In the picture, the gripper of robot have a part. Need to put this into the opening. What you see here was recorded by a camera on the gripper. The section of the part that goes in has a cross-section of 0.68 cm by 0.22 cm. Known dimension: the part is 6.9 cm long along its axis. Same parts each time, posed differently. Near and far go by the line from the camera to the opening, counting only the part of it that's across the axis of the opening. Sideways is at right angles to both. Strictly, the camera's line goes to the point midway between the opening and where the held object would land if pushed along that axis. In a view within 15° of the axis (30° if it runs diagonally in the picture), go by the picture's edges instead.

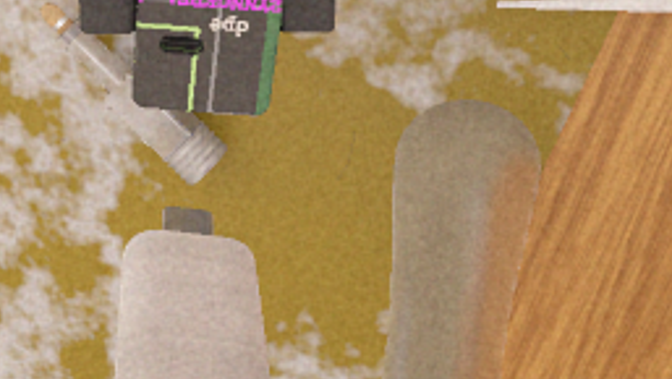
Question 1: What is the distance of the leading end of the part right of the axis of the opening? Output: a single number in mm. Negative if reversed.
-1.0
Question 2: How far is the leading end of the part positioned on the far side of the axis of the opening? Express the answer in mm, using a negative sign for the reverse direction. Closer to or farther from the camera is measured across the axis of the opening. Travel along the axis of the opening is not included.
3.9
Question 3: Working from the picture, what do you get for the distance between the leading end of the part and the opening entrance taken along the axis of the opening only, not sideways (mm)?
53.9

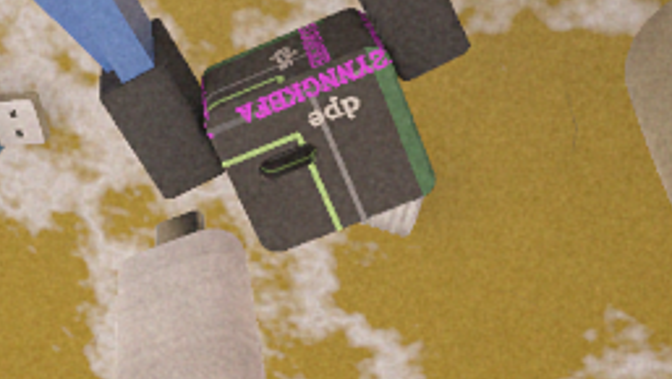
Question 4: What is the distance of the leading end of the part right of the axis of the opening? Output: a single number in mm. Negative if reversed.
-15.3
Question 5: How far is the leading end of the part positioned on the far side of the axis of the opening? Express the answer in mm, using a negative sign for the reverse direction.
5.5
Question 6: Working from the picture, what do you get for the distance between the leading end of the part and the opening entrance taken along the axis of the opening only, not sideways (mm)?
1.7

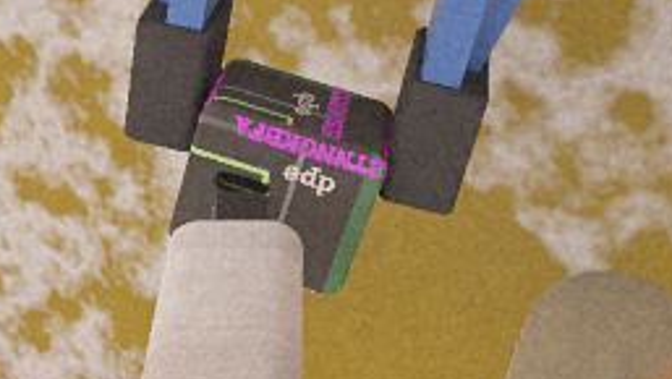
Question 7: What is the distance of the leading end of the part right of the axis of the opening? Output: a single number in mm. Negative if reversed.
0.3
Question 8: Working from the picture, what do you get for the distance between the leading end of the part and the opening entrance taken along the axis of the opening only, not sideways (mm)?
2.8

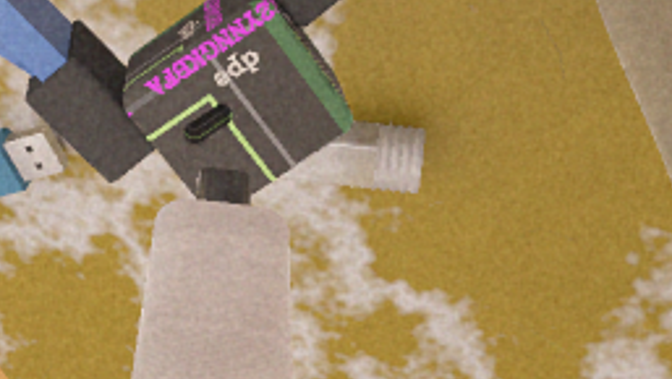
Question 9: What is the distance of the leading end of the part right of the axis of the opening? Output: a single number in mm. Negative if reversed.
1.6
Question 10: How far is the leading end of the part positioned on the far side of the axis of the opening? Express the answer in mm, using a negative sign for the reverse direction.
2.4
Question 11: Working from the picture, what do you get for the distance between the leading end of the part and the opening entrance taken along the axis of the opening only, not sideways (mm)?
12.0

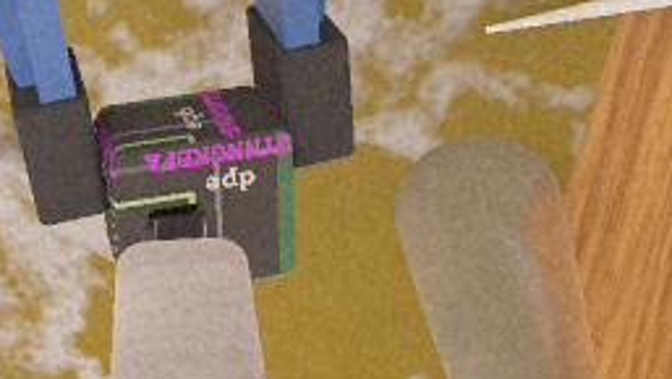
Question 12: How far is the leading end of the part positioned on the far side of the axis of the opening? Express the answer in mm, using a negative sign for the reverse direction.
-1.2
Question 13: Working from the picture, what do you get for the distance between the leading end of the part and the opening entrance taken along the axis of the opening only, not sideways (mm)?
3.5

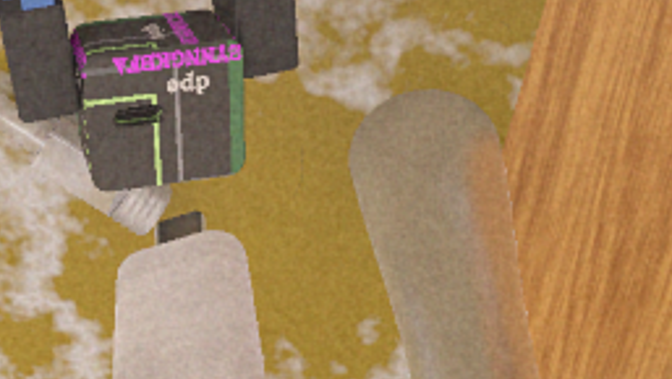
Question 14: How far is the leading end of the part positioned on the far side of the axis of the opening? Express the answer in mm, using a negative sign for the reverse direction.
3.0
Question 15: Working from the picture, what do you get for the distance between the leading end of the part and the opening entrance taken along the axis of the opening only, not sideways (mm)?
28.5

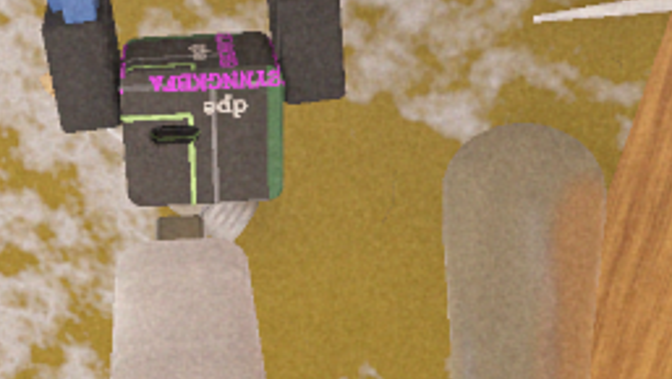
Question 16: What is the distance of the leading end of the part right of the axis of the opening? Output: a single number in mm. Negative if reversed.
0.0
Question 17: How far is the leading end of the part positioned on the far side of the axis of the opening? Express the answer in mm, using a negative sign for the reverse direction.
0.0
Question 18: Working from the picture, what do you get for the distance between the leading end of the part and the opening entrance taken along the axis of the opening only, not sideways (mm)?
27.5

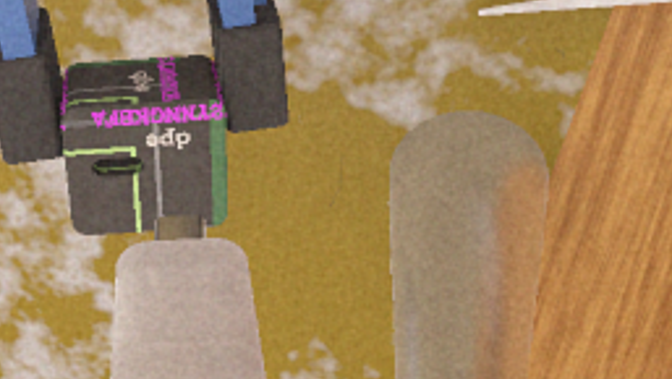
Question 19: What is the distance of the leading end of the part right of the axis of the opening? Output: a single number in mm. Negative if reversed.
8.0
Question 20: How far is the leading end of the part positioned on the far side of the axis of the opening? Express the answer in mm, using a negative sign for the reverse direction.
-5.6
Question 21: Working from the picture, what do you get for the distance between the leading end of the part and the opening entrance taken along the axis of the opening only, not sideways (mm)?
24.6
